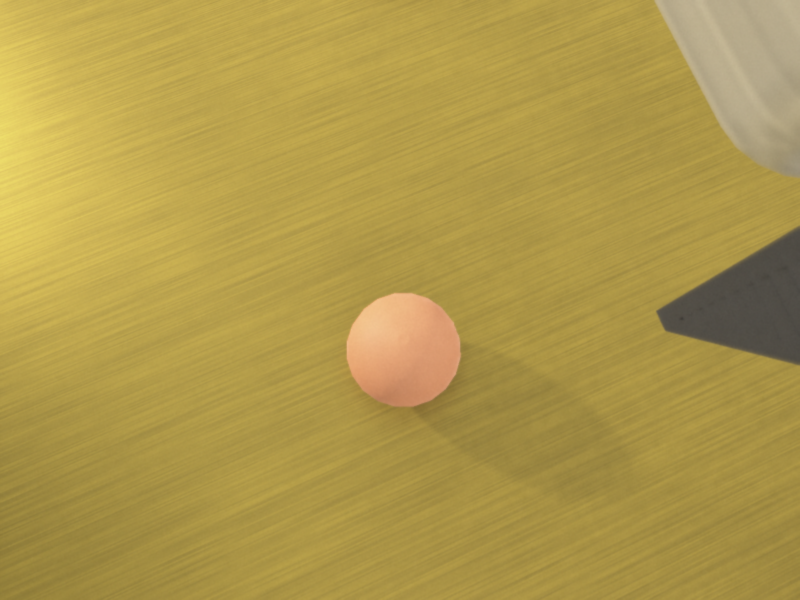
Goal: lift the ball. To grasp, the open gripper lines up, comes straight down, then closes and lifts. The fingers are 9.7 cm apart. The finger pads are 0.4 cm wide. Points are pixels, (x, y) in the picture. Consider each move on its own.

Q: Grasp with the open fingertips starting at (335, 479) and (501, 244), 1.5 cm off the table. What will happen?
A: It's held firmly, and lifts cleanly.

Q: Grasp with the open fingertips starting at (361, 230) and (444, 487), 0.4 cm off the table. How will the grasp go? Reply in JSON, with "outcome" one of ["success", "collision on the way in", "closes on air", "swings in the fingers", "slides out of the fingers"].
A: {"outcome": "success"}

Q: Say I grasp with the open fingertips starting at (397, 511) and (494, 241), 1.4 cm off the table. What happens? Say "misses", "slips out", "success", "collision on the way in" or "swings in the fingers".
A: slips out

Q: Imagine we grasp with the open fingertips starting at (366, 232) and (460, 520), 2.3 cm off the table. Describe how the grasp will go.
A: It's held firmly, and lifts cleanly.

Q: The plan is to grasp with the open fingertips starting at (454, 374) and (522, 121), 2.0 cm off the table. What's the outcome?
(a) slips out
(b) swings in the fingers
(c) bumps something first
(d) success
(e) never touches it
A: c

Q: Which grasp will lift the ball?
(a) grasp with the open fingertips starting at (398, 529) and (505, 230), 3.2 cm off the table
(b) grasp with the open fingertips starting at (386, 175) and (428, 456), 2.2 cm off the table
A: (b)

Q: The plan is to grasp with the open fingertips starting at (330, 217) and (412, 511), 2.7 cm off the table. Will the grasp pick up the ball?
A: No.

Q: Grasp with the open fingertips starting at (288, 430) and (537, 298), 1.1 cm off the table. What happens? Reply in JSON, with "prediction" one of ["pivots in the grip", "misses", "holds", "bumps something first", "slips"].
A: {"prediction": "holds"}

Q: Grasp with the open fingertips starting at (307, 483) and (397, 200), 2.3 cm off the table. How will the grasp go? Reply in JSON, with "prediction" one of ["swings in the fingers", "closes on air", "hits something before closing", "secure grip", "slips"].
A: {"prediction": "slips"}

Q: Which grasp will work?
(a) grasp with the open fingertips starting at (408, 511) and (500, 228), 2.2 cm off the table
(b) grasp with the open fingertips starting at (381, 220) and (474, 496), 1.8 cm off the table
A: (b)
